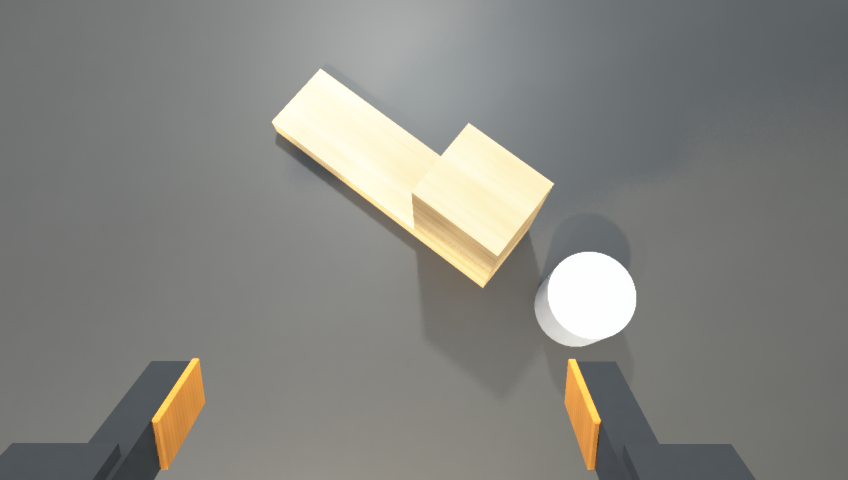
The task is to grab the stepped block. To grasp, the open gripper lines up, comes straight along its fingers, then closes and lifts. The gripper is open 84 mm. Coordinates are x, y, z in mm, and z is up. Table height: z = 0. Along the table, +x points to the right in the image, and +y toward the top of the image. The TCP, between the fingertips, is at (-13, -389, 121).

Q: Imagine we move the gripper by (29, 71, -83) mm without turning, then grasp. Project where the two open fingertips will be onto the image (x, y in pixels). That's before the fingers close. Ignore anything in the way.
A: (366, 200) and (584, 200)

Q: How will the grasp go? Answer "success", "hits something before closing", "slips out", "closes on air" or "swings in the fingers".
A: success
